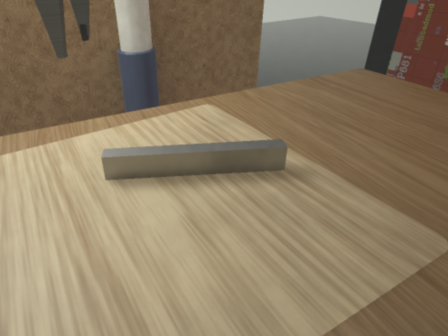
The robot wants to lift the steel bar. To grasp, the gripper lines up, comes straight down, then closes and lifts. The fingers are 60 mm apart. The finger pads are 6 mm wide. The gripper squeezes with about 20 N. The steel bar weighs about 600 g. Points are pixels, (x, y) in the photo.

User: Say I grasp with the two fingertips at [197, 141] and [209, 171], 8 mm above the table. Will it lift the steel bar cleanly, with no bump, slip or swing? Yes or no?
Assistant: Yes
